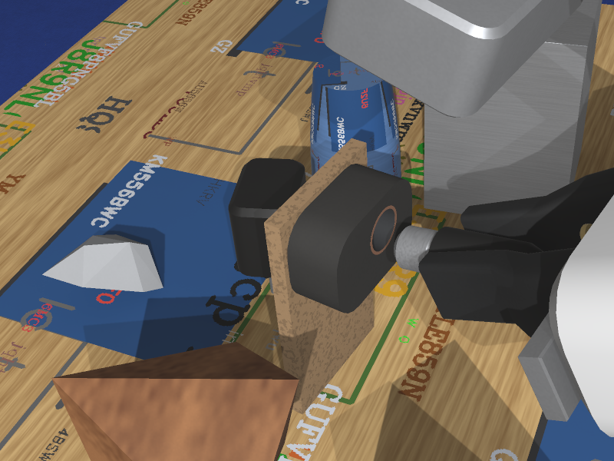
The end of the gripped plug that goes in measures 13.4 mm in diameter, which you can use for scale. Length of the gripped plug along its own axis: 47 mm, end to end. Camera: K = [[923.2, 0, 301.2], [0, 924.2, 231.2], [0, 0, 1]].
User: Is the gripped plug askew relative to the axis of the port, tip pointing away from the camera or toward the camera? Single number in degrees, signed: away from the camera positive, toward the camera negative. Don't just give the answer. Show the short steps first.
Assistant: If it were straight, the gripped plug would be seen about 68° from end-on
It's seen about 59° from end-on
Its rear end leans 68 - 59 = 9° toward the camera, so its tip points away from the camera
Final answer: 9
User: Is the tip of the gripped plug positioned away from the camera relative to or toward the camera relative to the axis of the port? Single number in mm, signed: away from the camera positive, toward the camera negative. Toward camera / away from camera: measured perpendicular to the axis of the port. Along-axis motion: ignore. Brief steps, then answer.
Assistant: Tip at x=402, y=246, port at x=383, y=230
Gap along the axis ≈ 8.9 mm
Pushed straight in, it lands at x=377, y=236
Its miss has a component of 4.0 px toward the camera
Scale that way ≈ 1.29 px/mm
Offset = 4.0 / 1.29 = 3.1 mm
Final answer: -3.1
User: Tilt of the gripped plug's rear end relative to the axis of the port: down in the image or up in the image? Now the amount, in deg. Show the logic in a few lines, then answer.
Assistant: Tip at x=402, y=246
10 mm back along its center line: x=430, y=252
If it were straight, that would be at x=431, y=256
The difference has a component of 3.9 px up in the image
At about 3.36 px/mm, that's 3.9 / 3.36 = 1.2 mm
Its rear end leans asin(1.2 / 10) = 7° that way, so its tip points down in the image
Final answer: up, 7 degrees
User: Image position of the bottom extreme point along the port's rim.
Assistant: x=376, y=251
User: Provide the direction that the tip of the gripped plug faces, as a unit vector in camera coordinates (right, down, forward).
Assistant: [-0.78, -0.17, 0.61]
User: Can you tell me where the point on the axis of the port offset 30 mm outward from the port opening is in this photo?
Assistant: x=471, y=261
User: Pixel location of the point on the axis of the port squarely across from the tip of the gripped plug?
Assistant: x=408, y=239
